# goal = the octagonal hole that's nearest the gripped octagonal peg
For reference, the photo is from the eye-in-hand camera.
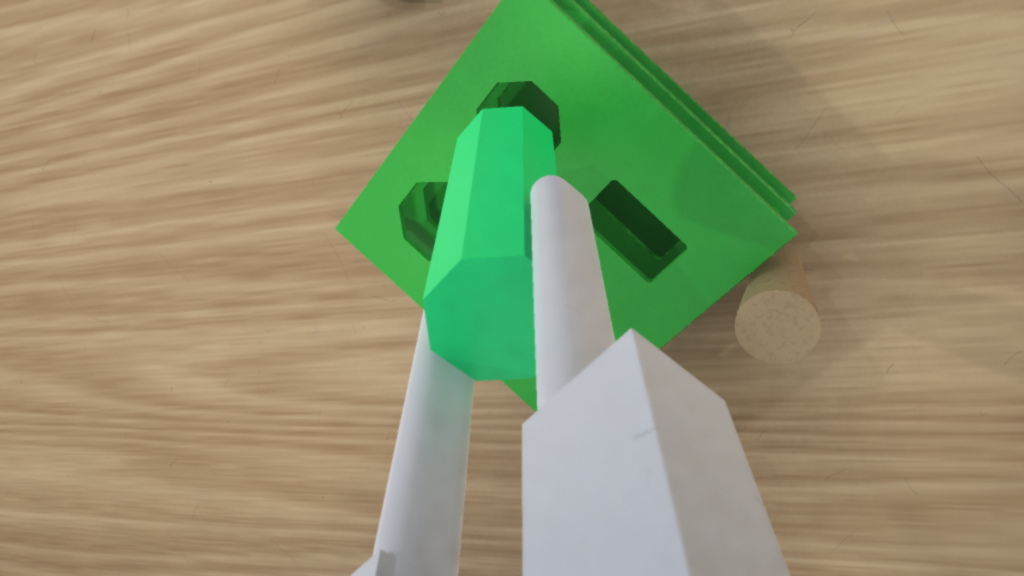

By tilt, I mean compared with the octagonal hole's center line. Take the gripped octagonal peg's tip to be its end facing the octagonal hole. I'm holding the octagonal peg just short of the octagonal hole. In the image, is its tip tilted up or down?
Up

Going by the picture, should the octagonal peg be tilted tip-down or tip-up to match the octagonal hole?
tip-down

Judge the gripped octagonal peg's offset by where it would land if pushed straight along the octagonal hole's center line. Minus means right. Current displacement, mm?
-8 mm

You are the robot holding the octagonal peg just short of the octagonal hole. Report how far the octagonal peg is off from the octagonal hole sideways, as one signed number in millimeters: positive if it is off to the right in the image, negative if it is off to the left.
+8 mm

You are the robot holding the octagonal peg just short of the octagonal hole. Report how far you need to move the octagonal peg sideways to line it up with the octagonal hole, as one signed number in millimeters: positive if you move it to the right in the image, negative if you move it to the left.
-8 mm

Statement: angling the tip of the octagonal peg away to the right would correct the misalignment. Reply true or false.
true

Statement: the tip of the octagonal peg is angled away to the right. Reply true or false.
false
